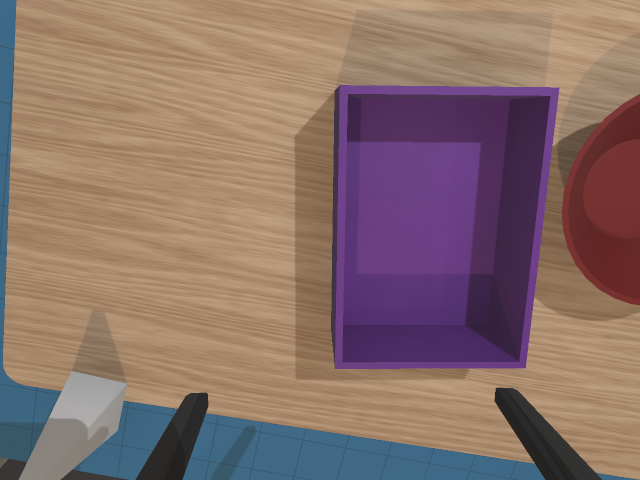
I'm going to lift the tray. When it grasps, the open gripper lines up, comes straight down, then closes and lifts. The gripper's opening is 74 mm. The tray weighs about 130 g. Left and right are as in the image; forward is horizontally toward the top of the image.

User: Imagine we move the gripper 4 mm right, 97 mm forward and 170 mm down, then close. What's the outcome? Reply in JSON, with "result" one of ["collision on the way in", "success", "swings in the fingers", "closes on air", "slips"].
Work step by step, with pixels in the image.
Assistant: Open fingertips: (269, 67) and (404, 66)
Their height above the table: 18 mm
Way in: clear.
Between the pads: nothing. They close 9 mm to the side of it.
Answer: {"result": "closes on air"}

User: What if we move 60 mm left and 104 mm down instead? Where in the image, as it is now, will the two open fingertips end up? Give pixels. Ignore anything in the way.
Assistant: (123, 274) and (283, 272)

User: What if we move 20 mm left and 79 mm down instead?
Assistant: (199, 292) and (378, 290)

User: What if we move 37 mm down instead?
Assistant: (231, 336) and (453, 333)

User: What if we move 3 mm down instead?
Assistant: (210, 391) and (489, 387)

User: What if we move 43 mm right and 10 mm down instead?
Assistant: (369, 376) and (631, 372)

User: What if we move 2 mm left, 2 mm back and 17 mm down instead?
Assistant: (213, 372) and (466, 368)
